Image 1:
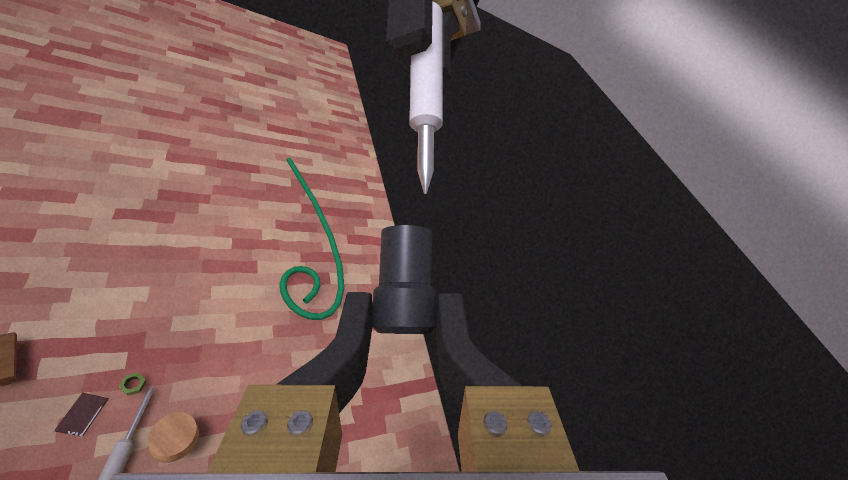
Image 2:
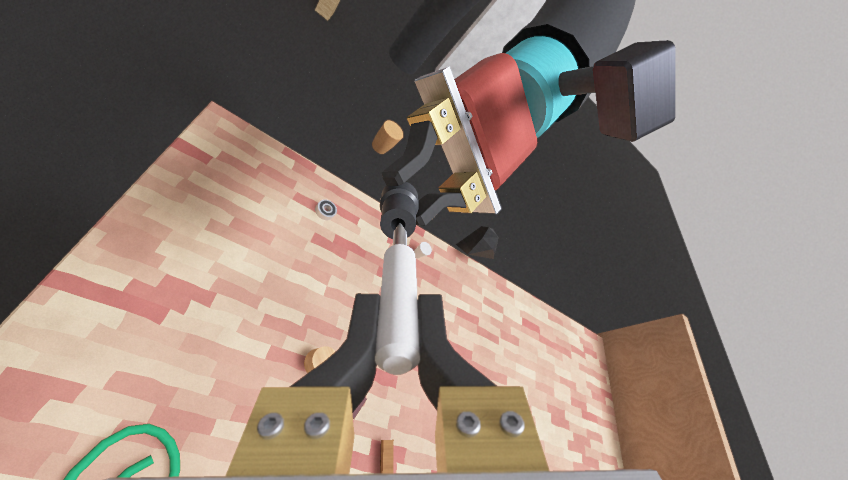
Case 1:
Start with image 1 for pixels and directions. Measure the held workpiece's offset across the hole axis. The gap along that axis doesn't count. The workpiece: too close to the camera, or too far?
Too close

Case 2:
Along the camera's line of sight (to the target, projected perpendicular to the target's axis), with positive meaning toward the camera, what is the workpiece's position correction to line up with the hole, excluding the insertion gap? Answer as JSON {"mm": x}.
{"mm": -3.9}

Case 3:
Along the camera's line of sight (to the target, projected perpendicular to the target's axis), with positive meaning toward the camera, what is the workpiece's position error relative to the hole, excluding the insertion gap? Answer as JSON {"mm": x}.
{"mm": 3.9}

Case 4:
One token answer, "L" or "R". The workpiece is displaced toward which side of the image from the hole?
R

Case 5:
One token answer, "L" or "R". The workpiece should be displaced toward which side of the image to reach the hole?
L

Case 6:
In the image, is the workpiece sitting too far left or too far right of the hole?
Right
